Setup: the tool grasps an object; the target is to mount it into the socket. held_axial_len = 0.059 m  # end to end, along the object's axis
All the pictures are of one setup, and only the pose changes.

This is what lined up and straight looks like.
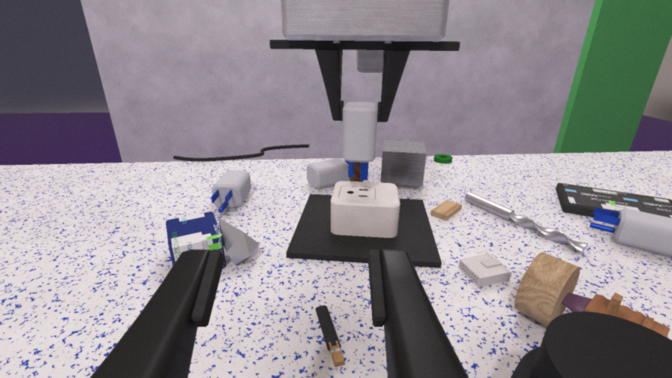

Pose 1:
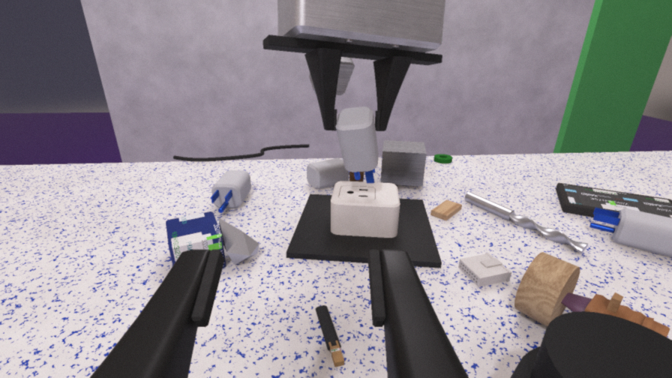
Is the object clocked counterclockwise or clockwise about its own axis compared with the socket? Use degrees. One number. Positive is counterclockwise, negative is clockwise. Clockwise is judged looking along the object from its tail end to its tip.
-4

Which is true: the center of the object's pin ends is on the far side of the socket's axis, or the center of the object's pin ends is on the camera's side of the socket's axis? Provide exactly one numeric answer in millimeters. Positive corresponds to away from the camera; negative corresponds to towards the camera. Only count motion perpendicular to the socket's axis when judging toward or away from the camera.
-2
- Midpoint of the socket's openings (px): [357, 192]

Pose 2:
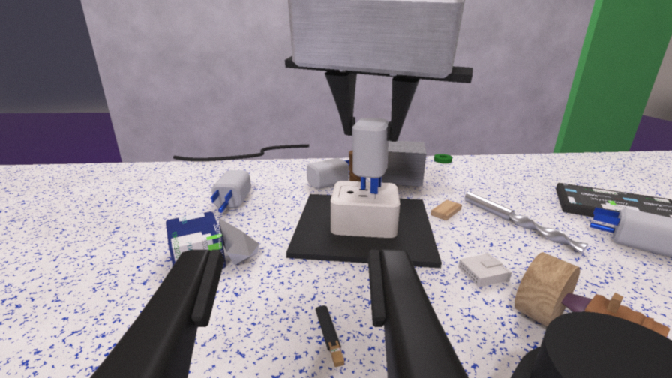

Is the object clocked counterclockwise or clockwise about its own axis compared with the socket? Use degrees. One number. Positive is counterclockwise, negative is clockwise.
-13

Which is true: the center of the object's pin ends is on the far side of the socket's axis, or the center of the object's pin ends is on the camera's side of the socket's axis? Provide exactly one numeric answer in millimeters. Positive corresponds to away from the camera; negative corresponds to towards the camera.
+5
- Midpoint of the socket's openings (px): [357, 192]

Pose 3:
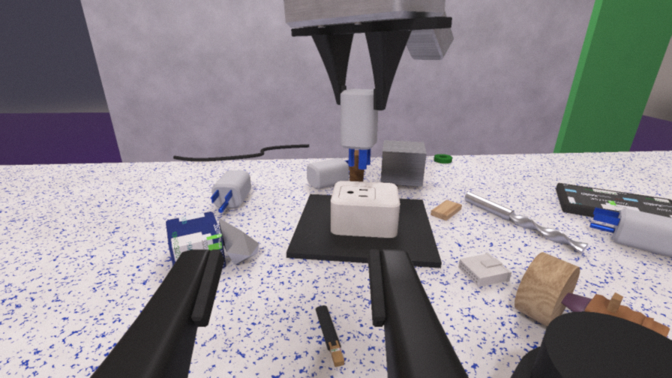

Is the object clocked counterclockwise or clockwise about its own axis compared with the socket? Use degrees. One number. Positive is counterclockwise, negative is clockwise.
-12

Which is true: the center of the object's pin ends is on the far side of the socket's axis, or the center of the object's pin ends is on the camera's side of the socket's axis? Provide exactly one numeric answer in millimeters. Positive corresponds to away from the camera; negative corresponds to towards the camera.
-5
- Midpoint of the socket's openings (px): [357, 192]

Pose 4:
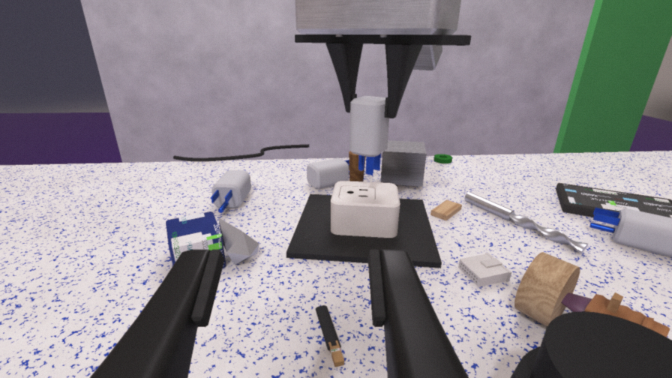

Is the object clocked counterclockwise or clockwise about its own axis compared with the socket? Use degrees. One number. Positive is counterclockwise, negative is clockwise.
-27

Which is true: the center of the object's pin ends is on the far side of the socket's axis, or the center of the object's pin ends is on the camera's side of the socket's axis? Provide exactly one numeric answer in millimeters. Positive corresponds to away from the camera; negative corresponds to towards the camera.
+4
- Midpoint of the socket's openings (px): [357, 192]

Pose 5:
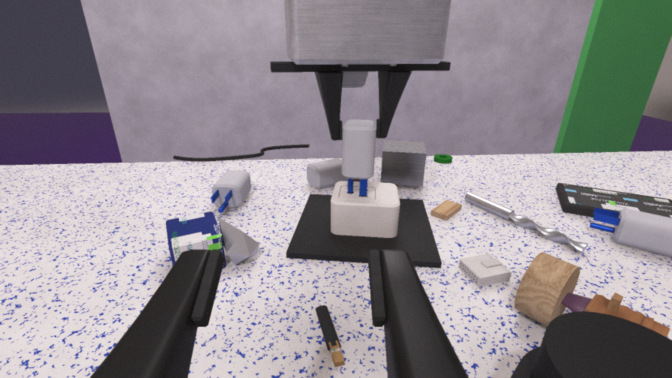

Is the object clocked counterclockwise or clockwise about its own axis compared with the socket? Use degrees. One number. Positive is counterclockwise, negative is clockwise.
0

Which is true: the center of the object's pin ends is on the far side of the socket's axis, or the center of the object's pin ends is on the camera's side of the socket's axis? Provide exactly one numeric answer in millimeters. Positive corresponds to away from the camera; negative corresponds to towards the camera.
0
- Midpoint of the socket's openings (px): [357, 192]

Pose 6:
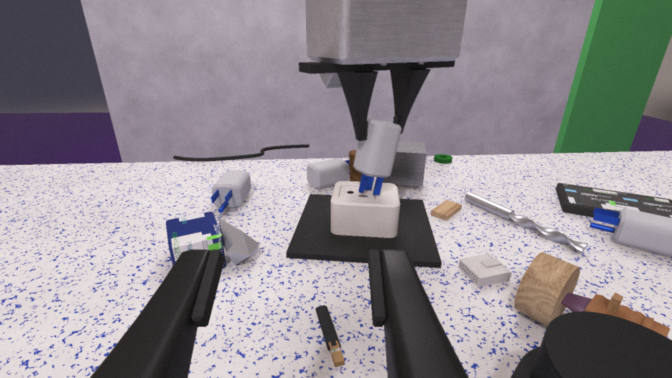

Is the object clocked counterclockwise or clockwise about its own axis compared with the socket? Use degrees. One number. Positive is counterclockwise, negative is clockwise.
+32

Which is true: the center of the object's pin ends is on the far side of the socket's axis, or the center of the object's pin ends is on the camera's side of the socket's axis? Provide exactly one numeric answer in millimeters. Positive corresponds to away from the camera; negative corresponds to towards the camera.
-4
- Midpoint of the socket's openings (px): [357, 192]
